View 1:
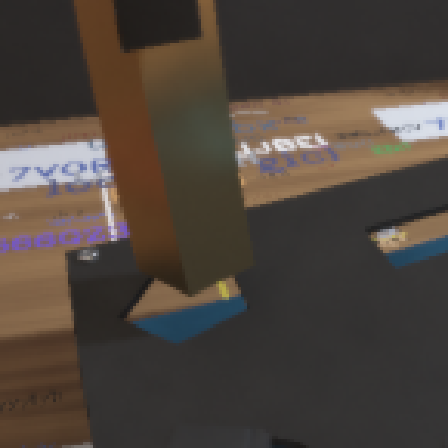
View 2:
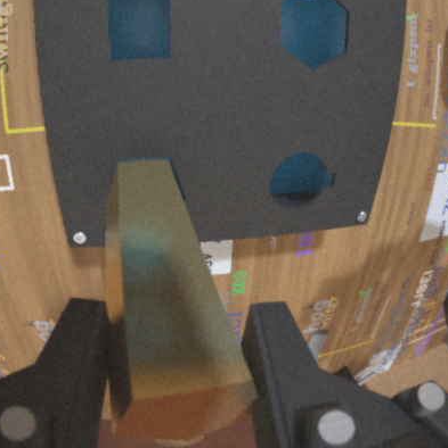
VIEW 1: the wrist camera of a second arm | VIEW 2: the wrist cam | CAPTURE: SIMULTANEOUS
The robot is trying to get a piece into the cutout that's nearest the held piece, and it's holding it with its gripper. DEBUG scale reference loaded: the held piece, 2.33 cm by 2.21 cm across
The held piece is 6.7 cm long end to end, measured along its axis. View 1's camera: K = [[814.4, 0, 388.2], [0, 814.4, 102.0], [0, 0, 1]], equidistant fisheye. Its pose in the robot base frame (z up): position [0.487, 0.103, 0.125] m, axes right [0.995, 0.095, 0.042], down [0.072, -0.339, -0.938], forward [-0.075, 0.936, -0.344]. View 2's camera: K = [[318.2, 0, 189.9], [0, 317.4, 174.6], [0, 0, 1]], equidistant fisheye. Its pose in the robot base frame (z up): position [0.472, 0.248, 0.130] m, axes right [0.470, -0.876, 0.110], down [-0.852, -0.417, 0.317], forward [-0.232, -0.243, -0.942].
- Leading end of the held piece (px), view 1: (198, 255)
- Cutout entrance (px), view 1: (185, 300)
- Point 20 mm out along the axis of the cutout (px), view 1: (165, 215)
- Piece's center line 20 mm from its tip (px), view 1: (180, 170)
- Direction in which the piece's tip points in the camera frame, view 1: [0.04, 0.88, 0.48]
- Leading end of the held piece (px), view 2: (144, 191)
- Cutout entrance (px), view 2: (146, 190)
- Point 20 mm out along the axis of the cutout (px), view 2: (145, 223)
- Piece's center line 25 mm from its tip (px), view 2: (153, 242)
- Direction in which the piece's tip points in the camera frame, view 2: [-0.21, -0.43, 0.88]
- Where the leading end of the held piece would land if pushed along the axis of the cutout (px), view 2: (144, 177)
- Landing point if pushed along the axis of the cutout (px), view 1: (206, 293)

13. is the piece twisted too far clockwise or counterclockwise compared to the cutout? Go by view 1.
clockwise

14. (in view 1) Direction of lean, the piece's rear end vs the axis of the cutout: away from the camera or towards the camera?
Towards

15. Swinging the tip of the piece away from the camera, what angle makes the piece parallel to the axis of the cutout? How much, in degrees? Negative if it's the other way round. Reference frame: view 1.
-5.7

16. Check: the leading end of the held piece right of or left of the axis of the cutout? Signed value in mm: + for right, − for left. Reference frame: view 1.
+5

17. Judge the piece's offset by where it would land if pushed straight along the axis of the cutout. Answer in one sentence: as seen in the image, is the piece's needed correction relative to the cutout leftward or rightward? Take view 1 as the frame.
Its needed correction is leftward.

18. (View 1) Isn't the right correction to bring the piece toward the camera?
Yes

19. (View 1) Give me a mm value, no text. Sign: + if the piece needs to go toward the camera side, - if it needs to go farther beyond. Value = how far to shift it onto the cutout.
1

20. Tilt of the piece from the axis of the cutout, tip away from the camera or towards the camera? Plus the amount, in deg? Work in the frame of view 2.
0.4° towards

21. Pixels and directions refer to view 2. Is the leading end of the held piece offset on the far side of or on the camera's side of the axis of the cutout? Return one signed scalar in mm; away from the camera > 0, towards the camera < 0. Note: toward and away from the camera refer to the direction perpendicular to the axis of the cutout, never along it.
-5

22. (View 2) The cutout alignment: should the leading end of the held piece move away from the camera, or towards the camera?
Away

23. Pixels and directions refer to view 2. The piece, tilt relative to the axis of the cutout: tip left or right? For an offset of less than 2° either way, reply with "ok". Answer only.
Left
